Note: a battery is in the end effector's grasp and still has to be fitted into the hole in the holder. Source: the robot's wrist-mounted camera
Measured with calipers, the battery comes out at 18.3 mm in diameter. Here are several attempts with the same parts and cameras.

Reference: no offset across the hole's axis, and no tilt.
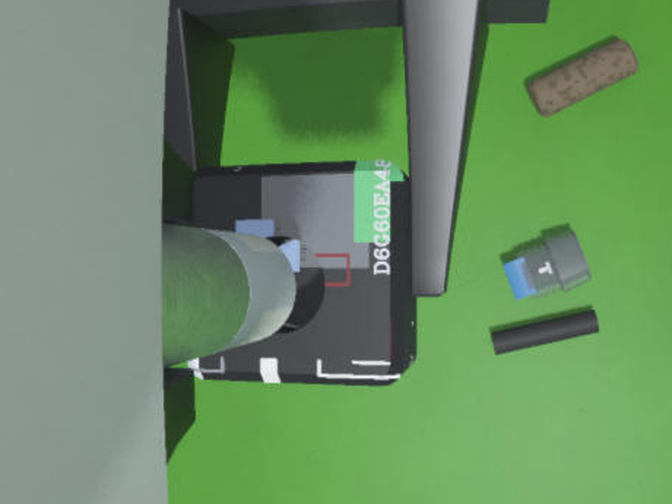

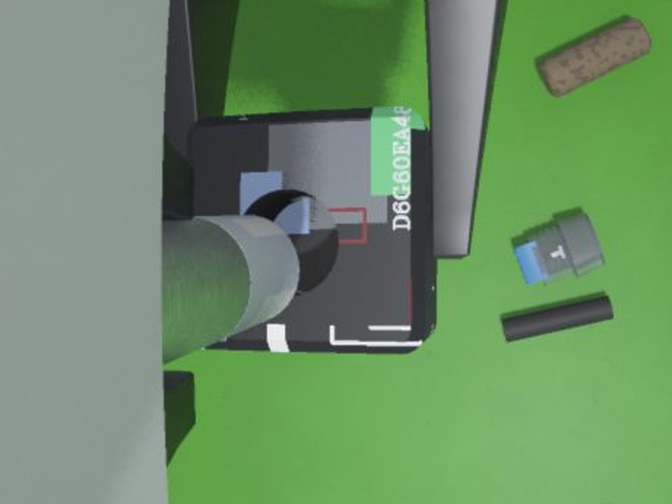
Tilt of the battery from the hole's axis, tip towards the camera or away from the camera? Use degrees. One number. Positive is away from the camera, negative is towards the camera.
-1
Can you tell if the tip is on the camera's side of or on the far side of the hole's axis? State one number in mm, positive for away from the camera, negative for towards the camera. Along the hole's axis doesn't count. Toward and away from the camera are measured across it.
+5
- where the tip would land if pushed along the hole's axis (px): [260, 269]

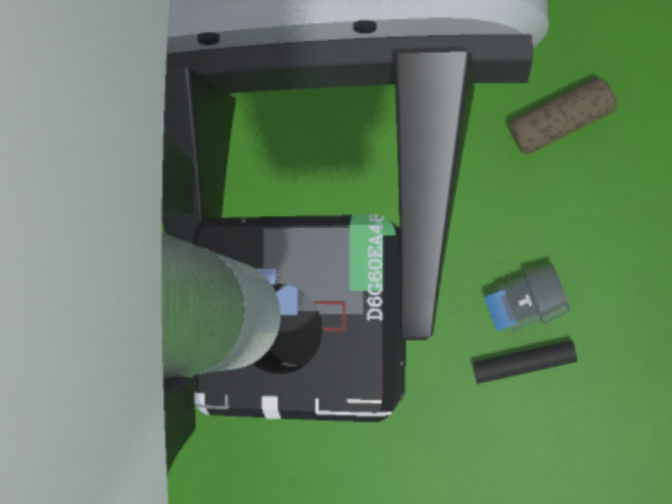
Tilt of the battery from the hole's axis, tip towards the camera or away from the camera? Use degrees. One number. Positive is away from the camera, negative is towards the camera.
+4
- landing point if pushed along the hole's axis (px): [277, 310]

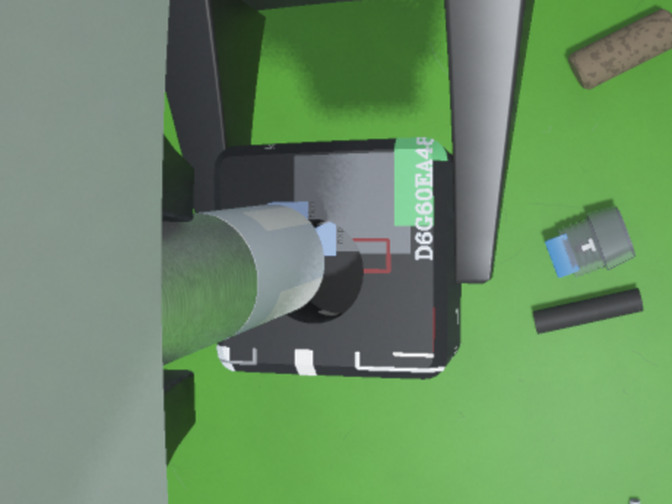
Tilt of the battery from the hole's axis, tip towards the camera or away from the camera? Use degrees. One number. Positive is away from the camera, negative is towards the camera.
-7
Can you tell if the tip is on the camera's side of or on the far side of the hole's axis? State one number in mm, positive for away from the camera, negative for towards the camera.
+2
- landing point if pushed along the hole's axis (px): [297, 256]

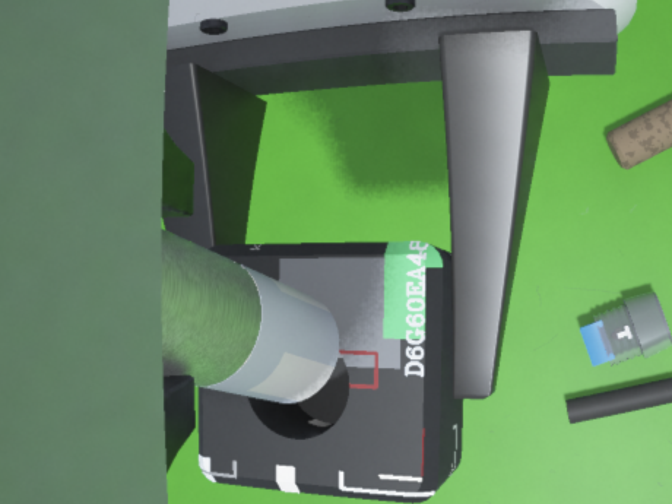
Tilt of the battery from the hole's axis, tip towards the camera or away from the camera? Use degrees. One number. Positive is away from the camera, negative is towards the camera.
-6
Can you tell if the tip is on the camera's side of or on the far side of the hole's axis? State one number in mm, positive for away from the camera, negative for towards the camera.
-1
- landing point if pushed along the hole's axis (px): [296, 347]

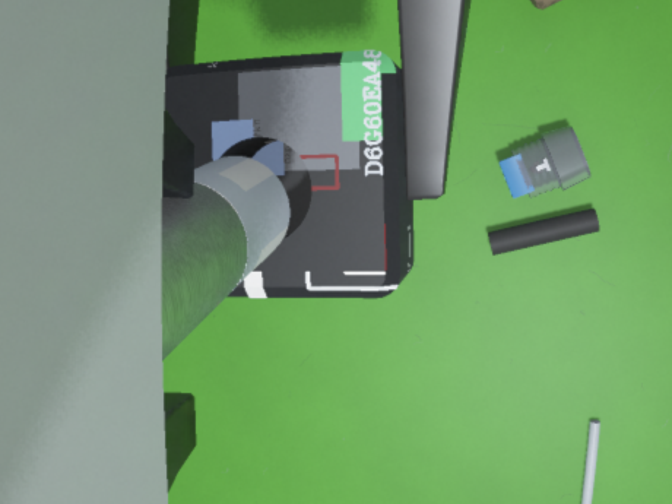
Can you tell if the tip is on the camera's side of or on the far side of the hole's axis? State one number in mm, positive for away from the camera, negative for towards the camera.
+2
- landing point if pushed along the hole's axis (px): [250, 206]

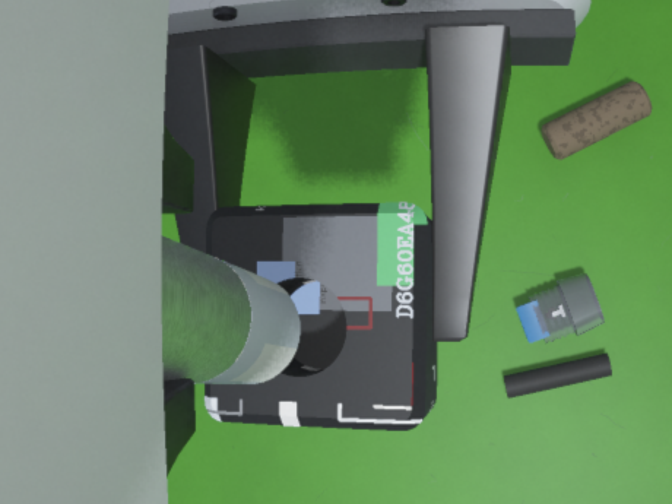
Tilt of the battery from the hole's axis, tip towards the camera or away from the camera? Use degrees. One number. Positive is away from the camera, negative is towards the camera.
0
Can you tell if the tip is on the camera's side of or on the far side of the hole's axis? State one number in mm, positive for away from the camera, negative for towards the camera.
+3
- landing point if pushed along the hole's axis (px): [281, 327]
